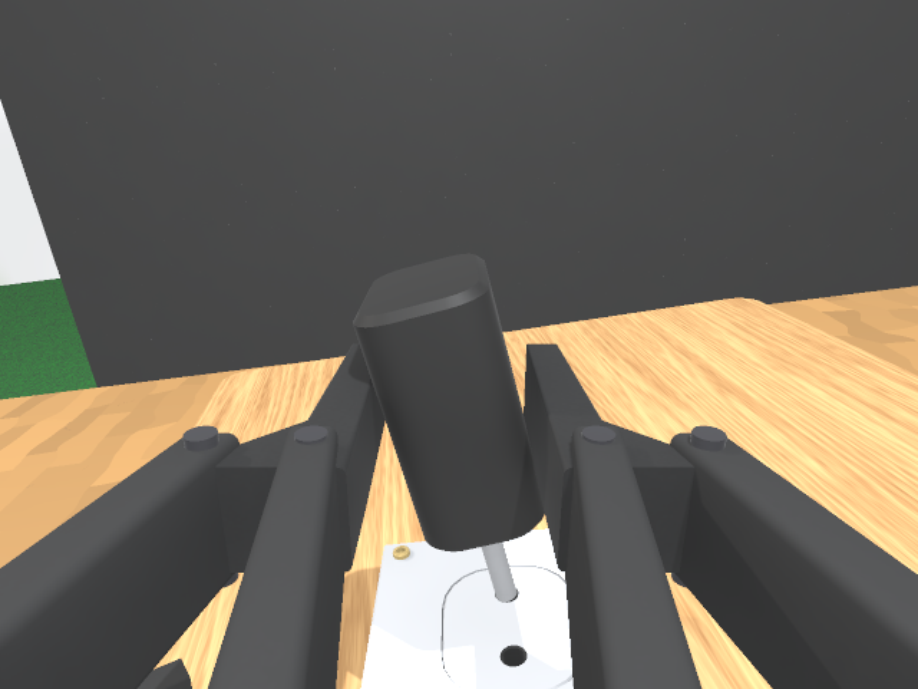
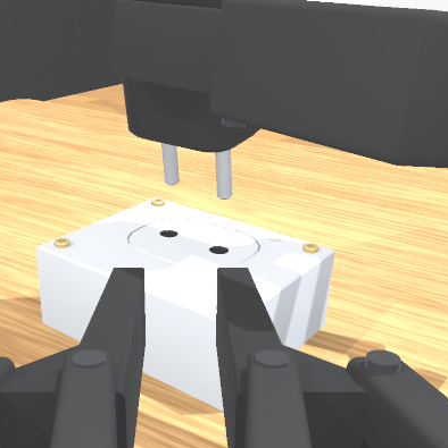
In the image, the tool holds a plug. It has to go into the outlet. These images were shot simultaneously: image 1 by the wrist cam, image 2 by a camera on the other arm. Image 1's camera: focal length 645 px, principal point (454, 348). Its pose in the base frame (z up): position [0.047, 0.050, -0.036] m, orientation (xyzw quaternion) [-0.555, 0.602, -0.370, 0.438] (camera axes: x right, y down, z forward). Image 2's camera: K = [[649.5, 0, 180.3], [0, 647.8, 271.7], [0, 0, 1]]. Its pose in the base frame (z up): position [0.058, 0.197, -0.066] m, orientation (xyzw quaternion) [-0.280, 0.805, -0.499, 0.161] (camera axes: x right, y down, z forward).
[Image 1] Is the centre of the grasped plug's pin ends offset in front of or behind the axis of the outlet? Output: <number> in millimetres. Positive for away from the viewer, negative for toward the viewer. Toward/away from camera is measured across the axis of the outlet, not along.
-1.0
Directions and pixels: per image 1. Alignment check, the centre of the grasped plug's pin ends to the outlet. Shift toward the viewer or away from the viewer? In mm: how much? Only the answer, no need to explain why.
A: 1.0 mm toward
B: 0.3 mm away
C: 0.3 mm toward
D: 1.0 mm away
D
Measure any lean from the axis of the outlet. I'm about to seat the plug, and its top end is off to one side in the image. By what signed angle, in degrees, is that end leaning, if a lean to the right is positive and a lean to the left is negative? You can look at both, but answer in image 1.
-8°
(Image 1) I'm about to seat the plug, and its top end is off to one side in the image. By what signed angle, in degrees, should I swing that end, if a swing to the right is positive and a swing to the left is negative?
8°
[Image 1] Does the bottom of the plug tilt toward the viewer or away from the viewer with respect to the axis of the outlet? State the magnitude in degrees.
0 deg
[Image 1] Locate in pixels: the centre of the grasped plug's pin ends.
(503, 565)
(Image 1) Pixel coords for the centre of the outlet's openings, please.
(510, 622)
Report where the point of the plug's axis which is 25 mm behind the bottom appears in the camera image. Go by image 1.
(475, 468)
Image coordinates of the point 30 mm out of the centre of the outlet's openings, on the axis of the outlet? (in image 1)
(497, 512)
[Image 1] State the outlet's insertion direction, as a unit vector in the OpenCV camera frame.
[0.12, 0.93, 0.34]
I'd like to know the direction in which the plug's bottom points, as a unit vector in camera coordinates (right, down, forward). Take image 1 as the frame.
[0.26, 0.91, 0.33]
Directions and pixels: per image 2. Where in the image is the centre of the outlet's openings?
(193, 241)
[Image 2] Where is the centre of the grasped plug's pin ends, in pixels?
(197, 189)
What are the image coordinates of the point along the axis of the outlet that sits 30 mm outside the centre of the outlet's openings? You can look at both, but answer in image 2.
(196, 145)
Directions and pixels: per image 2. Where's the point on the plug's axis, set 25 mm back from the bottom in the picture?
(192, 106)
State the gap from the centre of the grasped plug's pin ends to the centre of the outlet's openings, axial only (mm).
16.9 mm
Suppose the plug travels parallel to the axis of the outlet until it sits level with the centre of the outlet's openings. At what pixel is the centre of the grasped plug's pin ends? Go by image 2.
(196, 242)
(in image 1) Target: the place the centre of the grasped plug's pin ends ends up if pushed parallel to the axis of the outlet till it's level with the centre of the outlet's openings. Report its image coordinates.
(510, 626)
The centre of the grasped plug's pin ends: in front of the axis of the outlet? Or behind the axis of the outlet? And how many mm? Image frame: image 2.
in front, 0.5 mm
